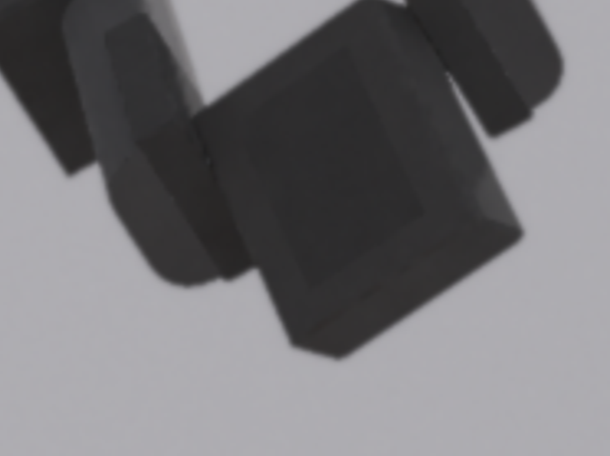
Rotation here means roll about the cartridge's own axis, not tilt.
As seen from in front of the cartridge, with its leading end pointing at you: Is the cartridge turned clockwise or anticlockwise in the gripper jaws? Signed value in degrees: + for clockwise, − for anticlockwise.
-18

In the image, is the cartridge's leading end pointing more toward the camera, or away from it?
Toward

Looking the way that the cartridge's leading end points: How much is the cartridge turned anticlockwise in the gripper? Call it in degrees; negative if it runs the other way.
-18

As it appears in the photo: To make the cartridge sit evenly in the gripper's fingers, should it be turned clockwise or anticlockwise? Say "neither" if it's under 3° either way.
Clockwise
